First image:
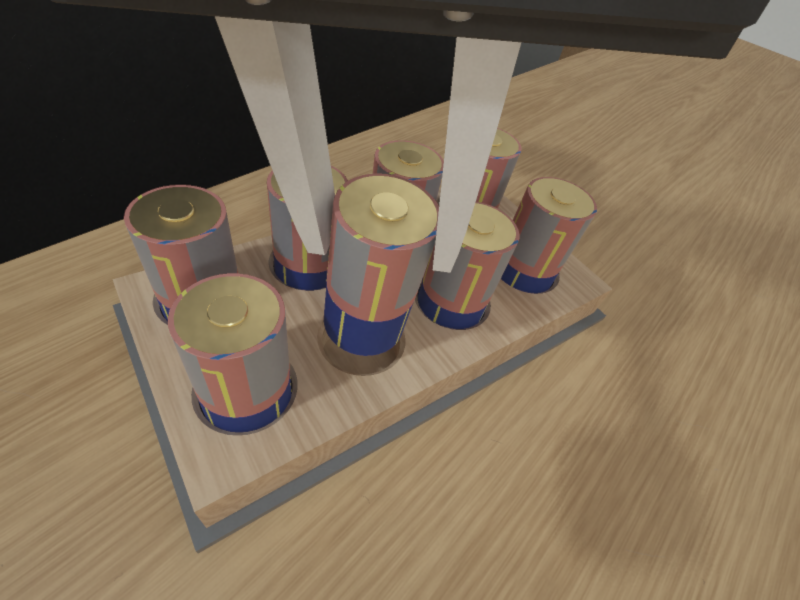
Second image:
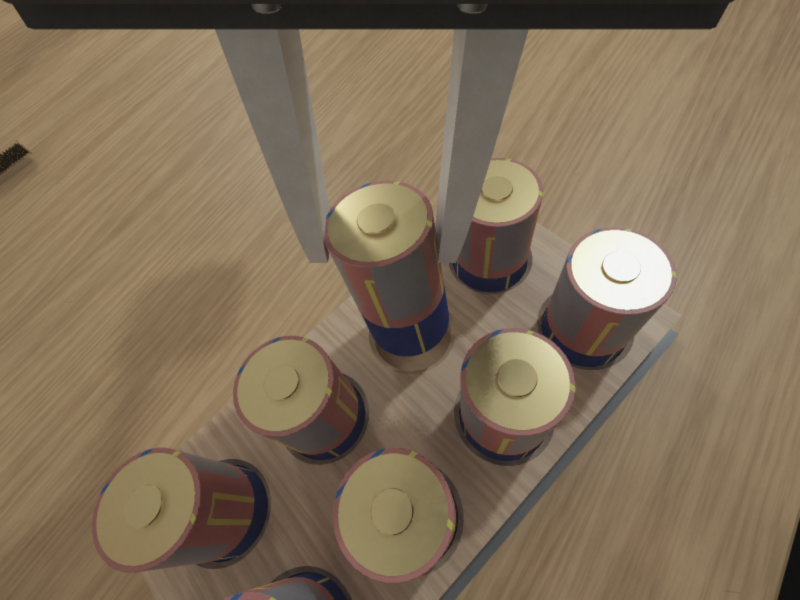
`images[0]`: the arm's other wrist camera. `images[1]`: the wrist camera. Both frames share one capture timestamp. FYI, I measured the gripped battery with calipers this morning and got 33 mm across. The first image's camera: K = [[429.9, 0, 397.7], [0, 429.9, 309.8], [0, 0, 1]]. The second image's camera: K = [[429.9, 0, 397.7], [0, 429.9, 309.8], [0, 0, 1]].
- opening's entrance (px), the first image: (362, 337)
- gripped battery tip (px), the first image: (364, 321)
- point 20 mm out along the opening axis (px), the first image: (366, 308)
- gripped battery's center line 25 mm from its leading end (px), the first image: (372, 283)
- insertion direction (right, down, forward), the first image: [-0.15, 0.63, 0.76]
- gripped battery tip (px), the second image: (409, 320)
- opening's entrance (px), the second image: (411, 331)
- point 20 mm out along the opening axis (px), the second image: (406, 311)
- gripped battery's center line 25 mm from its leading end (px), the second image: (398, 287)
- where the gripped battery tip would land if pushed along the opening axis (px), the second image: (412, 331)
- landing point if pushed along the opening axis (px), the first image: (361, 337)
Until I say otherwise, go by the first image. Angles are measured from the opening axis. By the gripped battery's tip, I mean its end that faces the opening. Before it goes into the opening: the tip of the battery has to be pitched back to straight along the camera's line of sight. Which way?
Toward the lens
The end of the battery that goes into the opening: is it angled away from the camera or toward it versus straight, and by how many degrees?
Away from the camera, 4°
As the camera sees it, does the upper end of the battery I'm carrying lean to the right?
Yes
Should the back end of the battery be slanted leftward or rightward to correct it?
It should be slanted leftward.
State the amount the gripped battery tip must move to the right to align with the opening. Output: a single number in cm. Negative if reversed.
0.02
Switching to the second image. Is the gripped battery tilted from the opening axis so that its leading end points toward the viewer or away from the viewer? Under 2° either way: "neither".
toward
